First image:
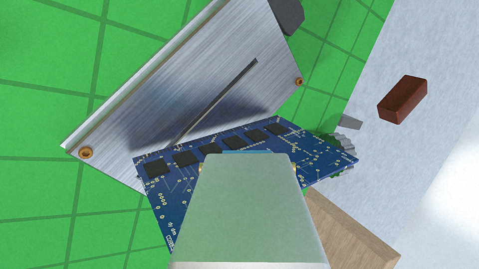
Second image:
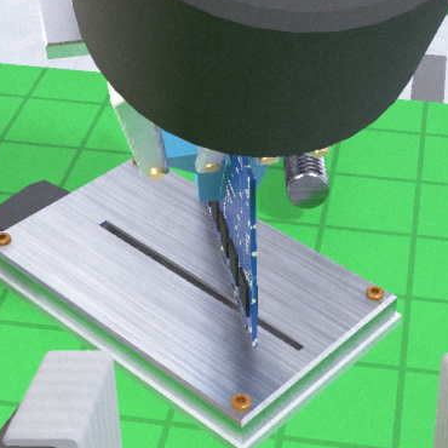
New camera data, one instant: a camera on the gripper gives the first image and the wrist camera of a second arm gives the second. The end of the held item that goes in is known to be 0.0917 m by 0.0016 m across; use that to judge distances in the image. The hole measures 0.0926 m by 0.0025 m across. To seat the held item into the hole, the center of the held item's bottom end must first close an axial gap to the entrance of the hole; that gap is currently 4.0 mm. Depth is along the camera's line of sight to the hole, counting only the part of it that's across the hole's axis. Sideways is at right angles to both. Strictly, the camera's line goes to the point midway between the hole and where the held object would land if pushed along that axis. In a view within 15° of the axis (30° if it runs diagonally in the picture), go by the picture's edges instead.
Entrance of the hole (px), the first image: [199, 117]
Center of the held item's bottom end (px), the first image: [214, 134]
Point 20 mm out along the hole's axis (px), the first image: [215, 132]
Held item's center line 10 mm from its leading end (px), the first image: [222, 141]
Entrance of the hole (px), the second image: [196, 281]
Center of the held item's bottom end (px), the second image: [223, 253]
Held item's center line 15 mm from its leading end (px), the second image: [222, 218]
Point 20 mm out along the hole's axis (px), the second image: [192, 233]
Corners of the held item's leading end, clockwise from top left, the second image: [196, 180], [200, 179], [255, 341], [250, 342]
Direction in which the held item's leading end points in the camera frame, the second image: [-0.01, 0.68, 0.73]
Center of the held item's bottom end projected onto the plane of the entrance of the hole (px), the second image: [223, 263]
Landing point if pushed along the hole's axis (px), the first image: [211, 131]
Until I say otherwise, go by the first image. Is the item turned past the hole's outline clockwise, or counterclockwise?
clockwise
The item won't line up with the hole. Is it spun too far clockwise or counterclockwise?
It's spun 34° too far clockwise.
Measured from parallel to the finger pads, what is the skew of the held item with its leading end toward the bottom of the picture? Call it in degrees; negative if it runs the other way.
0
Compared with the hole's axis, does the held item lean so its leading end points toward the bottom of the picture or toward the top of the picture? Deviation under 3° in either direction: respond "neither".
neither
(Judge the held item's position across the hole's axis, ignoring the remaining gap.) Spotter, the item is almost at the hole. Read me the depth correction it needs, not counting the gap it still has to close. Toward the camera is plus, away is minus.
+12.9 mm
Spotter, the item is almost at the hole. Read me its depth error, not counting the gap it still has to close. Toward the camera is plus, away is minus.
-12.9 mm
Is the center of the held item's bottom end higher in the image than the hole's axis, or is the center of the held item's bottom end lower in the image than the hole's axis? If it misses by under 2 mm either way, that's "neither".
neither
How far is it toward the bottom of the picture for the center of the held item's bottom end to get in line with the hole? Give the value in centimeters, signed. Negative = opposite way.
-0.11
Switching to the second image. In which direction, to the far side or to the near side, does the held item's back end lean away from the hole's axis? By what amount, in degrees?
0°
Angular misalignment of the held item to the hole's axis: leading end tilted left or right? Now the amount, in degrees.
0°
